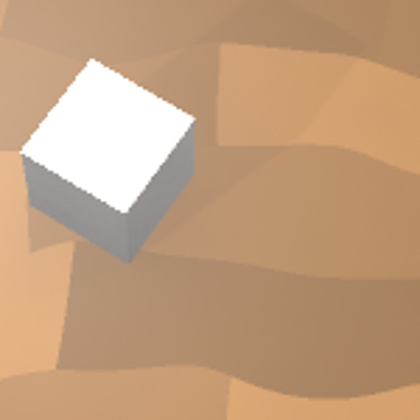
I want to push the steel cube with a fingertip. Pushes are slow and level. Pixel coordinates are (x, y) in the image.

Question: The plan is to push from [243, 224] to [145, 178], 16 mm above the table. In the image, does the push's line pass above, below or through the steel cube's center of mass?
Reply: Through it

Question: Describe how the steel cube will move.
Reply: It slides along with almost no turn.
